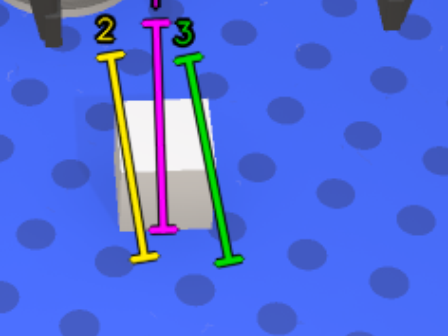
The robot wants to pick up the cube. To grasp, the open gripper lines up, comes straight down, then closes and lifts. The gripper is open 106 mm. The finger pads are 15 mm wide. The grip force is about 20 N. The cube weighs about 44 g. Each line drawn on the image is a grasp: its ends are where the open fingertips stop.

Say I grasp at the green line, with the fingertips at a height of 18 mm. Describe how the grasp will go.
It's held firmly, and lifts cleanly.
